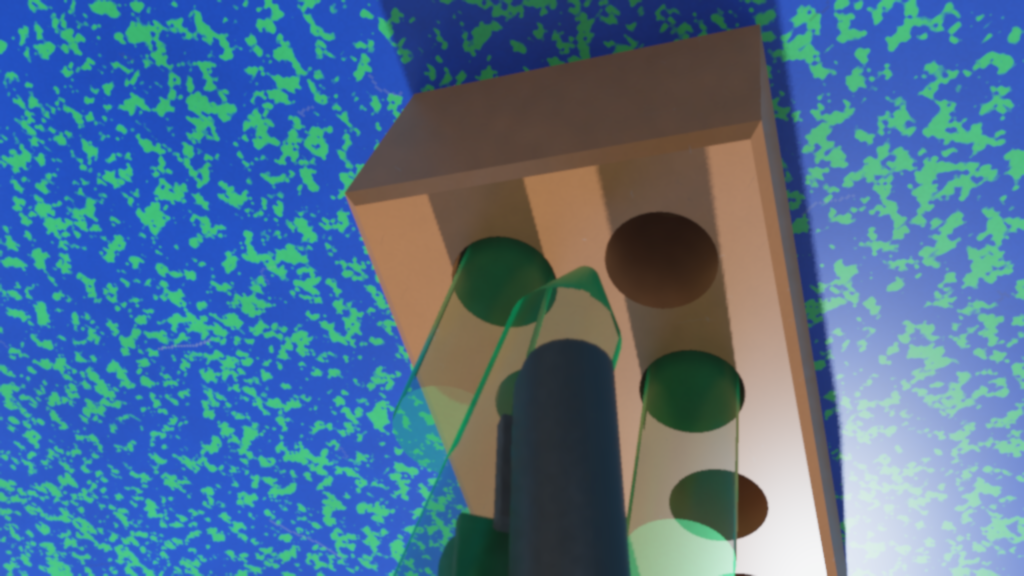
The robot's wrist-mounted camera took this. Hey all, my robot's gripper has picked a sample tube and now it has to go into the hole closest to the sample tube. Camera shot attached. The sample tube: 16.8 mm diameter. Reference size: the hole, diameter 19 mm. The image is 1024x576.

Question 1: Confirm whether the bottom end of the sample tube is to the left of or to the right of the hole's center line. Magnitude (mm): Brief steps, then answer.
Tip at (586, 276), hole at (661, 261)
Gap along the axis ≈ 13.2 mm
Pushed straight in, it lands at (596, 235)
Its miss has a component of 68.2 px to the left
Scale that way ≈ 6.02 px/mm
Offset = 68.2 / 6.02 = 11.3 mm
Answer: Left, 11.3 mm
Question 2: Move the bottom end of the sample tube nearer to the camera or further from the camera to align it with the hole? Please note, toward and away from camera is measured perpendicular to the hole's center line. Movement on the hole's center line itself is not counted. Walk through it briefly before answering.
Tip at (586, 276), hole at (661, 261)
Gap along the axis ≈ 13.2 mm
Pushed straight in, it lands at (596, 235)
Its miss has a component of 13.7 px nearer to the camera
Scale that way ≈ 5.15 px/mm
Offset = 13.7 / 5.15 = 2.7 mm
Answer: Further
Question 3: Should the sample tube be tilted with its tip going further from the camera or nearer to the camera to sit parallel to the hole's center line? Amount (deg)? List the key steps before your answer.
If it were straight, the sample tube would be seen about 33° from end-on
It's seen about 36° from end-on
Its back end leans 36 - 33 = 3° further from the camera, so its tip points nearer to the camera
Answer: Further, 3 deg
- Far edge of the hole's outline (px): (651, 307)
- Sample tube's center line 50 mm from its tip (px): (499, 511)
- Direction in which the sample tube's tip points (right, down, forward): [0.26, -0.56, 0.78]
